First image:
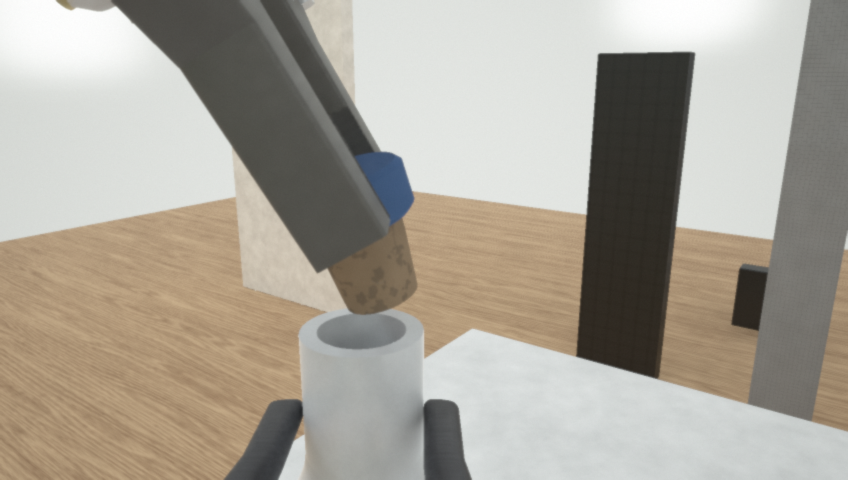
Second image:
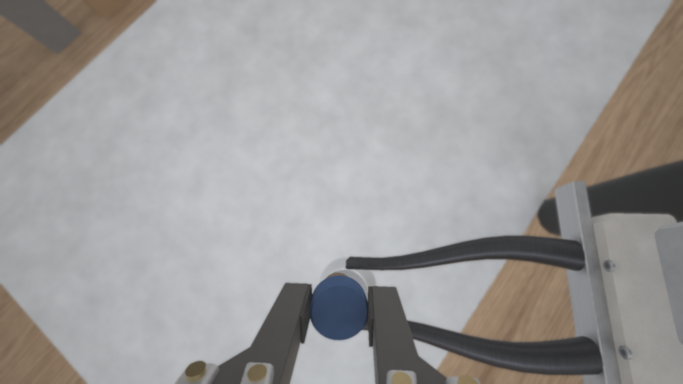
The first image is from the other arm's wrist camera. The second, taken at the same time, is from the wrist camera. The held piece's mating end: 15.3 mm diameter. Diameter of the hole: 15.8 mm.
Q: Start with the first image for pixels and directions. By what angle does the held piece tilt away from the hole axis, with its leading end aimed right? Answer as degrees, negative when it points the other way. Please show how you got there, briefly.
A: Leading end at (382, 294)
10 mm back along its center line: (364, 245)
If it were straight, that would be at (381, 240)
The difference has a component of 16.8 px left
At about 5.78 px/mm, that's 16.8 / 5.78 = 2.9 mm
Its tail end leans asin(2.9 / 10) = 17° that way, so its leading end points right
Answer: 17
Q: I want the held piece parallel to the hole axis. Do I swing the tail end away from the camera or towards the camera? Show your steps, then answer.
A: If it were straight, the held piece would be seen about 70° from end-on
It's seen about 66° from end-on
Its tail end leans 70 - 66 = 4° towards the camera, so its leading end points away from the camera
Answer: Away
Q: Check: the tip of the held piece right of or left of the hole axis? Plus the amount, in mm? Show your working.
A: Leading end at (382, 294), hole at (361, 329)
Gap along the axis ≈ 5.6 mm
Pushed straight in, it lands at (382, 323)
Its miss has a component of 21.1 px right
Scale that way ≈ 5.6 px/mm
Offset = 21.1 / 5.6 = 3.8 mm
Answer: 3.8 mm right
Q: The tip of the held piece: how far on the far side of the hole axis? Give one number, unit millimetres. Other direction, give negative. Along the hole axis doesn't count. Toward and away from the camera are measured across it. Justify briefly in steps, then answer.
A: Leading end at (382, 294), hole at (361, 329)
Gap along the axis ≈ 5.6 mm
Pushed straight in, it lands at (382, 323)
Its miss has a component of 5.3 px away from the camera
Scale that way ≈ 2.23 px/mm
Offset = 5.3 / 2.23 = 2.4 mm
Answer: 2.4
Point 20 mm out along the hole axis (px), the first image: (358, 219)
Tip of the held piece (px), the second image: (337, 287)
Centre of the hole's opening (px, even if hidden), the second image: (343, 294)
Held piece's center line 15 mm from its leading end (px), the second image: (338, 302)
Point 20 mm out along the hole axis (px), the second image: (341, 300)
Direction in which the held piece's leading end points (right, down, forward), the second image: [-0.04, -0.04, 1.00]
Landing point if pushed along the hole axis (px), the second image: (338, 286)
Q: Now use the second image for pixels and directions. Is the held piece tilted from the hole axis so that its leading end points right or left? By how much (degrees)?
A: 6 degrees left
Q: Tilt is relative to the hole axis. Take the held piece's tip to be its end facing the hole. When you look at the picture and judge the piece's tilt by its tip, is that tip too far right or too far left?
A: The tip is too far left.
